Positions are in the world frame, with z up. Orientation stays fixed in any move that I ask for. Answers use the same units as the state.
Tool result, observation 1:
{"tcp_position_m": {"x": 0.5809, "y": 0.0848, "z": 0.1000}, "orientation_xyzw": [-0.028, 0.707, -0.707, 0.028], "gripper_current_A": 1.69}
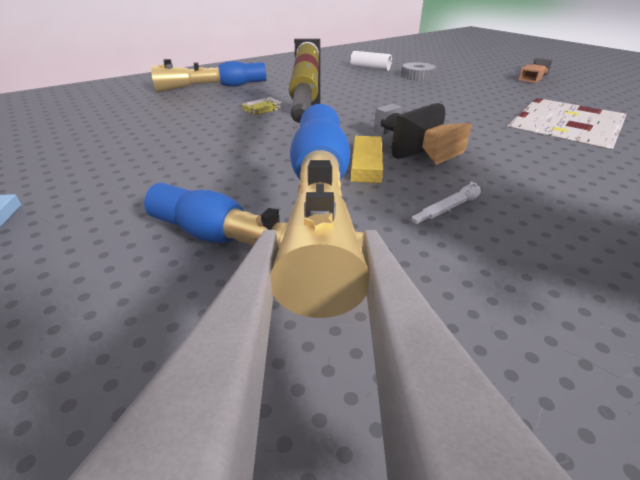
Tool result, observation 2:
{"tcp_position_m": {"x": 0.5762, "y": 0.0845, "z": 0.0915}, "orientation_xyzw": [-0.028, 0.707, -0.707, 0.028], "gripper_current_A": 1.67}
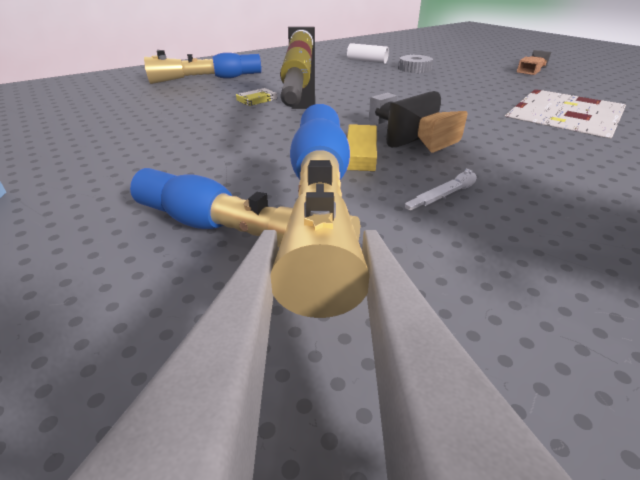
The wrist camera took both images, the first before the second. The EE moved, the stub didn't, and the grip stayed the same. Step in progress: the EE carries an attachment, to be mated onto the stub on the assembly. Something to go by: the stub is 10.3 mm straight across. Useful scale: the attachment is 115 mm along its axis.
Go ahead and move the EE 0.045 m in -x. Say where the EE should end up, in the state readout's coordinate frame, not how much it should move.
{"x": 0.5312, "y": 0.0845, "z": 0.0915}

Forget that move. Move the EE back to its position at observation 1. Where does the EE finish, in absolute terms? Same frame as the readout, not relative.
{"x": 0.5809, "y": 0.0848, "z": 0.1000}
